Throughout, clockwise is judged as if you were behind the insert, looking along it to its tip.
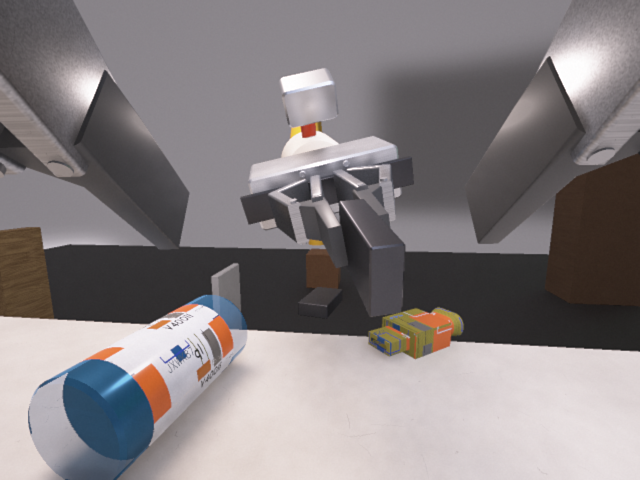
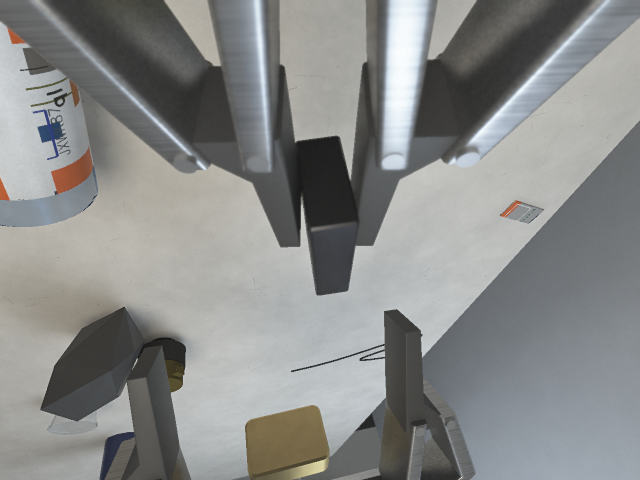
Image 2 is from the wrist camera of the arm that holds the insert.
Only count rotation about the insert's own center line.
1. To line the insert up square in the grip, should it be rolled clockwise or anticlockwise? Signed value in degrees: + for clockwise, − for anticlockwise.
8.2
